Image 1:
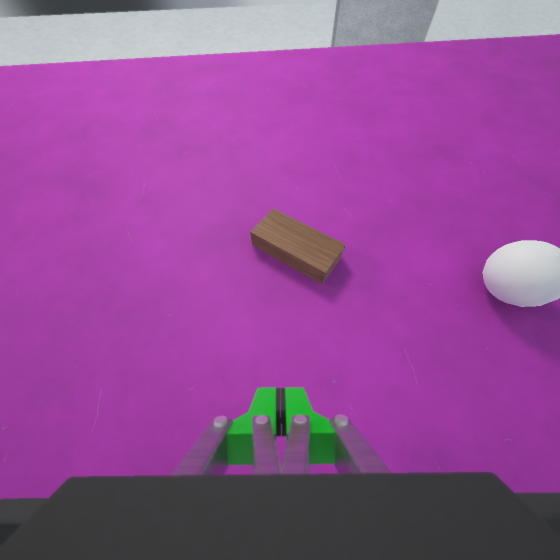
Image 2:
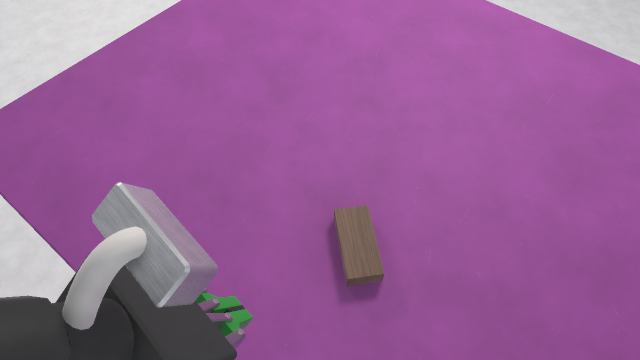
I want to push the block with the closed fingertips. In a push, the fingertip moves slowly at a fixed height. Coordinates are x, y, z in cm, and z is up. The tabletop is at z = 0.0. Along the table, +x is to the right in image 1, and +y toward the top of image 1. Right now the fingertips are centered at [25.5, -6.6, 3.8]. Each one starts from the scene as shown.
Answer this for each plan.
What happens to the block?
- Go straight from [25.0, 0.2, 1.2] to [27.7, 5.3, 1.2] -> It slides, and turns counterclockwise by about 35° (seen from above).
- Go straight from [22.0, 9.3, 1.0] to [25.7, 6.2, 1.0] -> It slides along with almost no turn.
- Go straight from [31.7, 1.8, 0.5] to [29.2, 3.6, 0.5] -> It slides along with almost no turn.
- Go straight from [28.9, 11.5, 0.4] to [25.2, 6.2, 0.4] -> It slides, and turns counterclockwise by about 45° (seen from above).
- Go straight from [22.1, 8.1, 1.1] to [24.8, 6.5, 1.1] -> It slides along with almost no turn.
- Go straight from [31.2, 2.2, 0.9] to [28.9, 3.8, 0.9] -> It slides along with almost no turn.
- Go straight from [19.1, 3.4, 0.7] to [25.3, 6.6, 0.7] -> It slides, and turns clockwise by about 35° (seen from above).
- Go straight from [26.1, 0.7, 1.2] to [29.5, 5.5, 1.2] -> It slides, and turns counterclockwise by about 55° (seen from above).
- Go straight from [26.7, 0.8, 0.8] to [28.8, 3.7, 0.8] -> It slides, and turns counterclockwise by about 25° (seen from above).
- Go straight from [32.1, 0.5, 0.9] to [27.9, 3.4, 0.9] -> It slides, and turns clockwise by about 15° (seen from above).
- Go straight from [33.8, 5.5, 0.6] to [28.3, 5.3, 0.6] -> It slides, and turns clockwise by about 15° (seen from above).
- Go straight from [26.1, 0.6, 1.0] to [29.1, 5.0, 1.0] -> It slides, and turns counterclockwise by about 45° (seen from above).
